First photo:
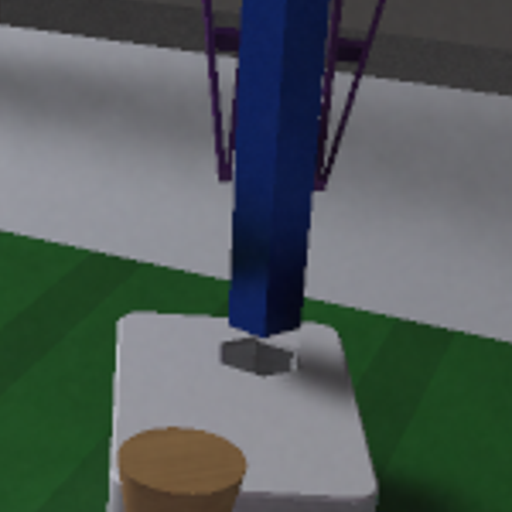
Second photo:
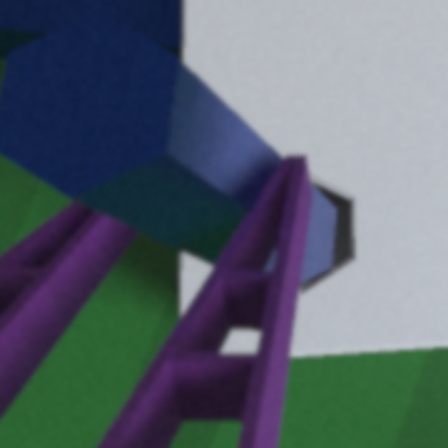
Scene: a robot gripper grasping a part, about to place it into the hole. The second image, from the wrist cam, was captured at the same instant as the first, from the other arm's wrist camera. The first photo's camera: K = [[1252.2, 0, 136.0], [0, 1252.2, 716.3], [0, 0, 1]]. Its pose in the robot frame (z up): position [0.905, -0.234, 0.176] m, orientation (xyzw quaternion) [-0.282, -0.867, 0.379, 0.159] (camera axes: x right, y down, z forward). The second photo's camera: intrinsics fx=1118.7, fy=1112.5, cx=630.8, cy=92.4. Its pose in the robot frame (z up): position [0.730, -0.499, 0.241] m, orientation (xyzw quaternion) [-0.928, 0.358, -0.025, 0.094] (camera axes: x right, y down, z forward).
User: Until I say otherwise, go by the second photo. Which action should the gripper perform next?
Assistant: Swing the part's back end 6.7° down in the image and 2.6° away from the camera, pivoting on its leading end. Turn it 4.8° counterclockwise, as seen from its back end. Move the part 1.6 mm up in the image. Then slide it straight in.
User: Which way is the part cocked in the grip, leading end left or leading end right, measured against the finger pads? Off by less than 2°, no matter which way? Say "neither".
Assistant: left
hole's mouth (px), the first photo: [260, 355]
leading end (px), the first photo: [265, 316]
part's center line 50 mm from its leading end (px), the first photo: [278, 108]
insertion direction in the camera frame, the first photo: [-0.06, 0.75, 0.66]
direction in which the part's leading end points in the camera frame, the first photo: [0.02, 0.68, 0.73]
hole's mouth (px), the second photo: [299, 231]
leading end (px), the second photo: [282, 236]
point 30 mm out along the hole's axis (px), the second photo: [240, 217]
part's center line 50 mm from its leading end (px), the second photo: [187, 171]
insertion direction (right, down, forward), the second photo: [0.02, 0.19, 0.98]
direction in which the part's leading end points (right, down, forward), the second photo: [-0.05, 0.30, 0.95]
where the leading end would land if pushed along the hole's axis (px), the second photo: [299, 240]
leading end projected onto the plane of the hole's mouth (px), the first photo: [260, 352]
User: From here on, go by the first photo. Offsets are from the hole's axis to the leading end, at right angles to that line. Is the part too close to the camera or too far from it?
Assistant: Too far
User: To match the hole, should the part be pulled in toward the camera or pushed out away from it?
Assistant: Pulled in
